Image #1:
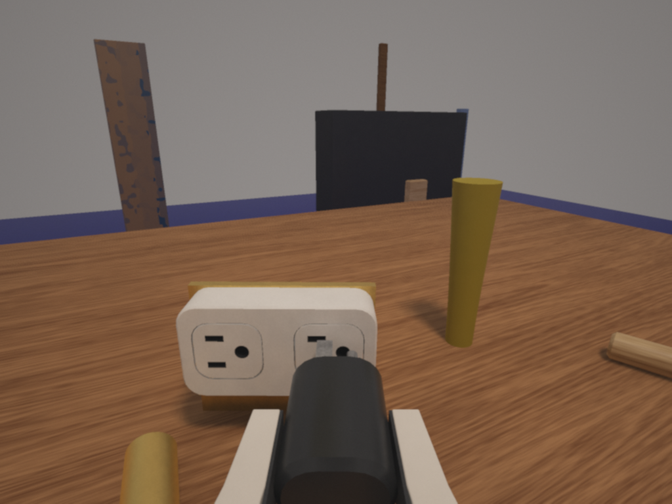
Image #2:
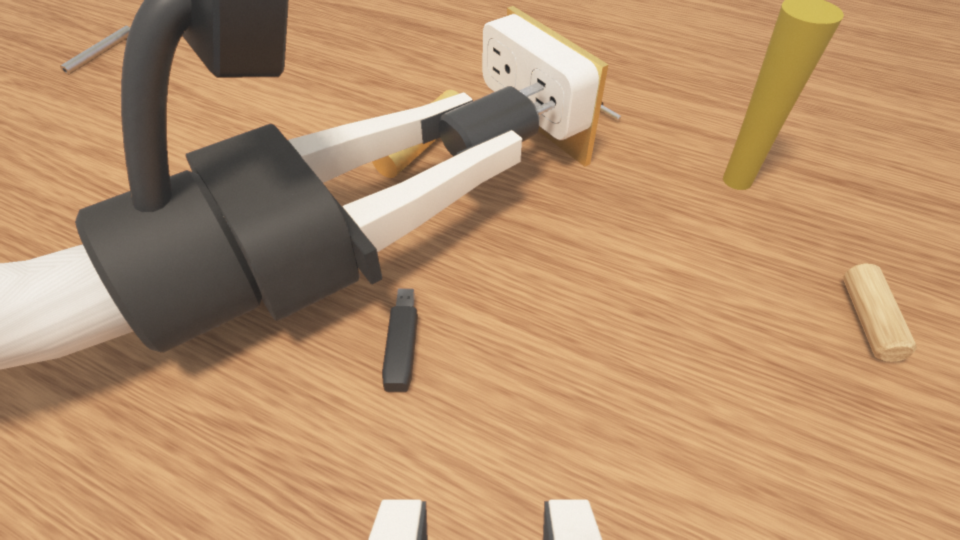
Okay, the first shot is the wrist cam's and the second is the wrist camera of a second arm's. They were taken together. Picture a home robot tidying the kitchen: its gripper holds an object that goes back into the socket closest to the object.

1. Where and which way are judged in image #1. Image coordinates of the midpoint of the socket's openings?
(328, 352)
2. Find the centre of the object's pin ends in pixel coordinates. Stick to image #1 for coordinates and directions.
(337, 354)
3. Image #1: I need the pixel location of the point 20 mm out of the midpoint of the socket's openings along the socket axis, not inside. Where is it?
(328, 382)
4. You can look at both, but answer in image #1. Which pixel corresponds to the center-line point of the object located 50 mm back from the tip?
(335, 457)
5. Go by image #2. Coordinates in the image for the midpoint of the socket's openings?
(546, 96)
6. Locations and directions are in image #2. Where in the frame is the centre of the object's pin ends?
(546, 99)
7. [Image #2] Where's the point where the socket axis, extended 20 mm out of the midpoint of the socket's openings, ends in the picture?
(518, 108)
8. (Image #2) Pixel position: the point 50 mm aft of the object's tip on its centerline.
(474, 133)
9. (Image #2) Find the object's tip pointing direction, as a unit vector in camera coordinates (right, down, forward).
[0.82, -0.46, 0.35]
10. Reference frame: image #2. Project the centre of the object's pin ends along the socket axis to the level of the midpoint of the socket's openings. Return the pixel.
(550, 97)
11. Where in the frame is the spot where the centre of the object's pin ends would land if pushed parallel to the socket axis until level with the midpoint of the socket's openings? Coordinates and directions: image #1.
(337, 350)
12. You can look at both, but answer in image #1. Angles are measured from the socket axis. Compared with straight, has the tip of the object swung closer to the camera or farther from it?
closer
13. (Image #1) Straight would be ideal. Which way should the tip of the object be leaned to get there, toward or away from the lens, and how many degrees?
Away from the lens, 3°
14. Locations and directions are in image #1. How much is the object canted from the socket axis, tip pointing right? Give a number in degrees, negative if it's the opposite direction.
+1
